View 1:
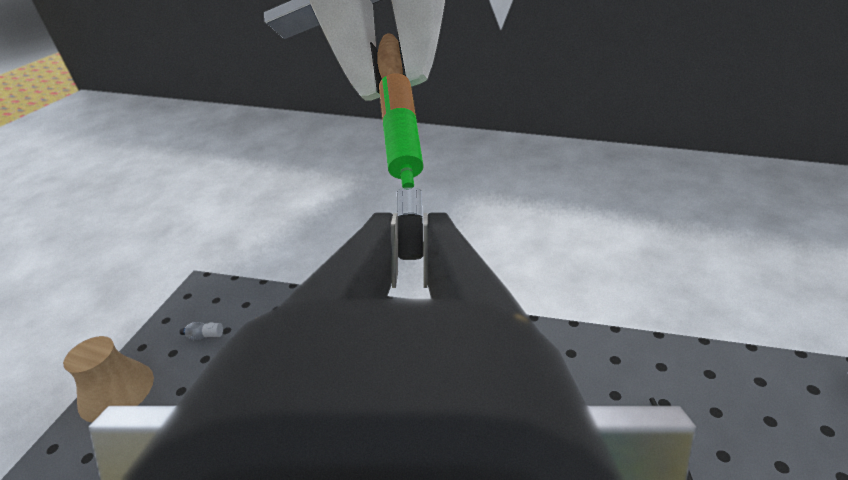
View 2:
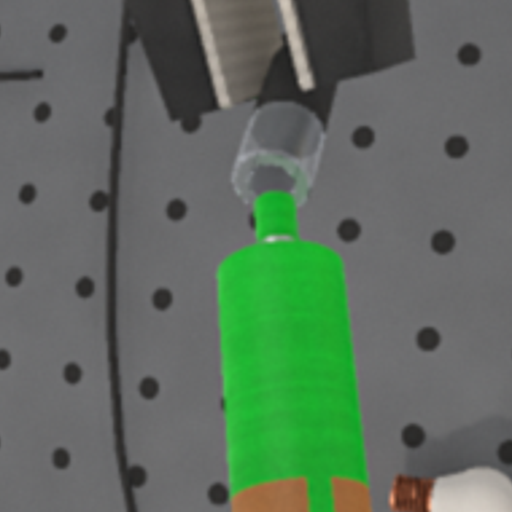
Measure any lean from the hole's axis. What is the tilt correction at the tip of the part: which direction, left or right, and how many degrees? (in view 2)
Right, 17°
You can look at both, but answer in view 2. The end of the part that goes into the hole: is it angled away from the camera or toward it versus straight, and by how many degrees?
Toward the camera, 15°
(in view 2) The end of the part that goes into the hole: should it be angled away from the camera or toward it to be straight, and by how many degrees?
Away from the camera, 15°
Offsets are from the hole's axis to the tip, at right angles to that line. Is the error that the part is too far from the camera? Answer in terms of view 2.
Yes
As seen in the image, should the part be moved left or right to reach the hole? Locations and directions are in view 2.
Left
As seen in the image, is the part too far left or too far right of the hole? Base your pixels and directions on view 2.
Too far right
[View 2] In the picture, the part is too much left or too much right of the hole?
Too much right
